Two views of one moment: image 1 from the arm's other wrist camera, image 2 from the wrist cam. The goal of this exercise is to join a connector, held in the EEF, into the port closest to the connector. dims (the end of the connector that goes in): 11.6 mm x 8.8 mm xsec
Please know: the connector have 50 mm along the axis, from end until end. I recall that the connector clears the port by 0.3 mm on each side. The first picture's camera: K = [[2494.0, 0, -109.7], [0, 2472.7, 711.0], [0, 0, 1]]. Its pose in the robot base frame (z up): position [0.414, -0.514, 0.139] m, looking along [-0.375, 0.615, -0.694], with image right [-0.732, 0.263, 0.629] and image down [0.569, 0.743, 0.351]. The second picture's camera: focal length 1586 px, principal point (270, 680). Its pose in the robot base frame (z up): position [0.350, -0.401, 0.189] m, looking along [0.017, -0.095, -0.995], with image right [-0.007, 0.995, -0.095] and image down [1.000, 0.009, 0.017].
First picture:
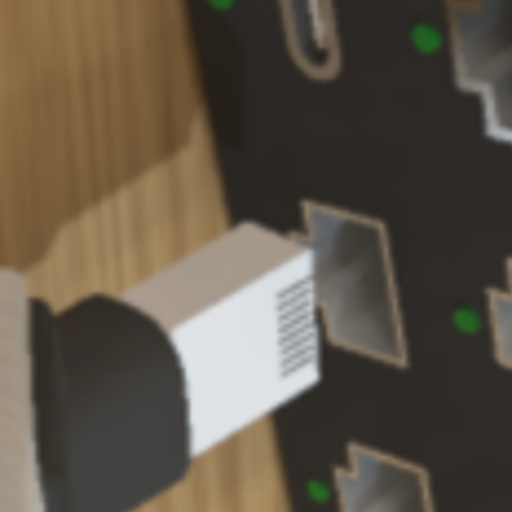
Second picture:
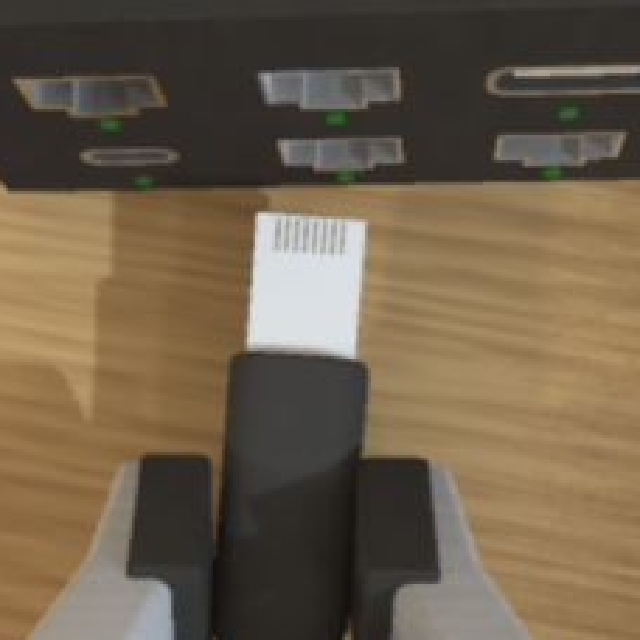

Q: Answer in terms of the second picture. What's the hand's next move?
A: Tilt the connector's rear end 4.3° to the right and 2.7° nearer to the camera, pivoting on its tip. Twist it 5.1° anticlockwise, as seen from its rear end. Move the connector 3.2 mm to the right. Then slide it straight in.
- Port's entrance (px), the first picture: (355, 284)
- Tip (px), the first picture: (284, 300)
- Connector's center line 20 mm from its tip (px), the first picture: (88, 416)
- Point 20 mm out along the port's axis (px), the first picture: (179, 417)
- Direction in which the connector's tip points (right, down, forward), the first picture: [0.78, -0.49, 0.39]
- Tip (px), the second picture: (311, 222)
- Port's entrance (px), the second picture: (341, 151)
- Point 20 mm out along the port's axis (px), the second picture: (339, 336)
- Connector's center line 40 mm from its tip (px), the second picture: (281, 588)
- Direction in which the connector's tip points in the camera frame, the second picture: [0.08, -0.99, -0.07]
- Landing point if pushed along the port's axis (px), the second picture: (312, 151)
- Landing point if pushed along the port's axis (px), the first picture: (351, 250)
